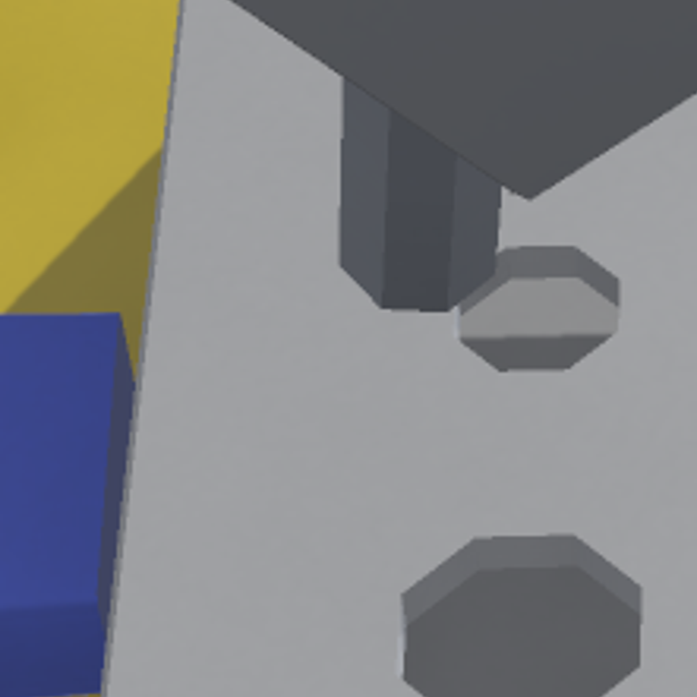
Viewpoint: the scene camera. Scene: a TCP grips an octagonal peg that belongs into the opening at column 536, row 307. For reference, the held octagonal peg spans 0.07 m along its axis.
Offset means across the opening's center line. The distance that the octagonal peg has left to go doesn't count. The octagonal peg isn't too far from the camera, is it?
No, it isn't.
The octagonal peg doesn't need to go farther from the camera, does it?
Yes, it does.
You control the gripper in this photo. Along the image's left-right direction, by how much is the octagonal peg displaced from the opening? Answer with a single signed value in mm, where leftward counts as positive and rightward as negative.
+5.4 mm
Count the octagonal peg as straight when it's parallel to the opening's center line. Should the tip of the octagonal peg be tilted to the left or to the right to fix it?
The tip should be tilted to the right.
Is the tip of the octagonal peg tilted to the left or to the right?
The tip is tilted to the left.
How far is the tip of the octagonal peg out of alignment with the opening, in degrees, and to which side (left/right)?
5 degrees, left
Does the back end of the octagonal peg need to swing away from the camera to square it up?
Yes
